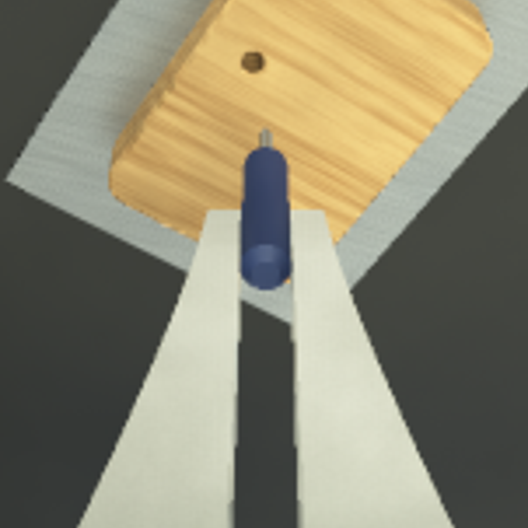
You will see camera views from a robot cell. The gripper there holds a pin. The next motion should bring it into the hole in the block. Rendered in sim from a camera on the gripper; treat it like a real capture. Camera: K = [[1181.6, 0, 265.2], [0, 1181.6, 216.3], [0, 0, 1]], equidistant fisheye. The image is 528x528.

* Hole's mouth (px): [252, 63]
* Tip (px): [265, 127]
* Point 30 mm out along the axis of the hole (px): [254, 134]
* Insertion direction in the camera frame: [-0.02, -0.57, 0.82]
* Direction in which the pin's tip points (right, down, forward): [0.00, -0.45, 0.89]
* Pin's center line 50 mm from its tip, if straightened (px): [270, 276]
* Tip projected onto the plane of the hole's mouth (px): [264, 78]

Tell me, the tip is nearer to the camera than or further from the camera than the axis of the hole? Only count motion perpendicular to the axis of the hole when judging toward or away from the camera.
Further

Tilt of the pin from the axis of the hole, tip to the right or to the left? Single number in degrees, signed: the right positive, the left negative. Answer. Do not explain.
1

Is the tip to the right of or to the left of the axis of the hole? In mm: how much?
Right, 2.4 mm

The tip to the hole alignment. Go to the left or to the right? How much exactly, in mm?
Left, 2.4 mm

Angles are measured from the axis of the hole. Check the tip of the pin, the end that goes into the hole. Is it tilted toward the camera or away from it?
Away from it

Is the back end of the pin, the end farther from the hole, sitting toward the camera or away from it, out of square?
Toward the camera
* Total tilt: 8°
